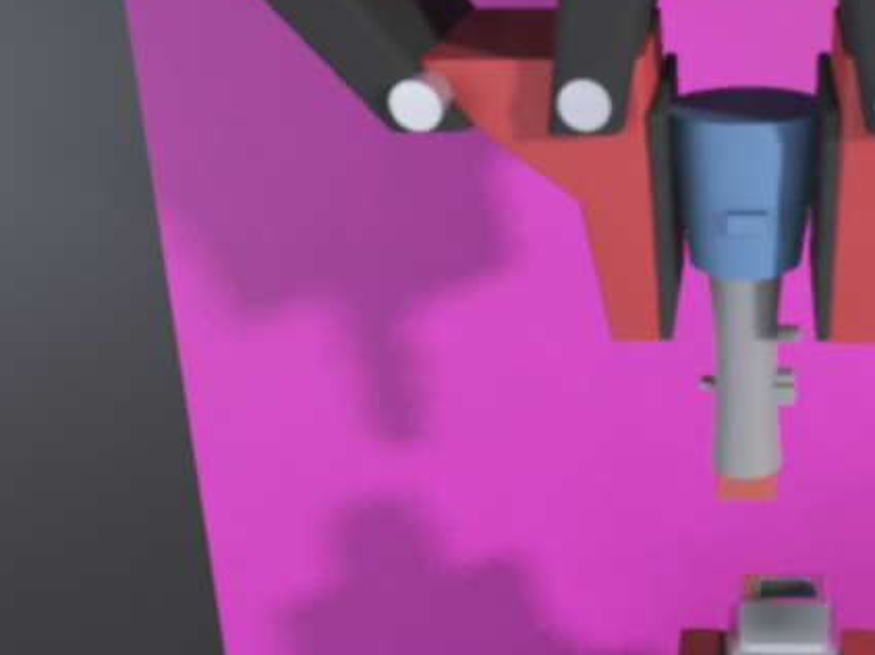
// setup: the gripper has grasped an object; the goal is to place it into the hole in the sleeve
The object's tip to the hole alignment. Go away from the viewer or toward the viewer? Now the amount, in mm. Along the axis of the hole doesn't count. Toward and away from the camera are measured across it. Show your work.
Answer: Tip at (745,494), hole at (783,587)
Gap along the axis ≈ 5.7 mm
Pushed straight in, it lands at (745,530)
Its miss has a component of 56.7 px away from the viewer
Scale that way ≈ 5.53 px/mm
Offset = 56.7 / 5.53 = 10.3 mm
So: toward, 10.3 mm
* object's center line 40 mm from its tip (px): (745,190)
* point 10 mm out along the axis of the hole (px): (785,521)
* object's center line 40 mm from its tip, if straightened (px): (745,190)
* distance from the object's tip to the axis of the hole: 11.3 mm
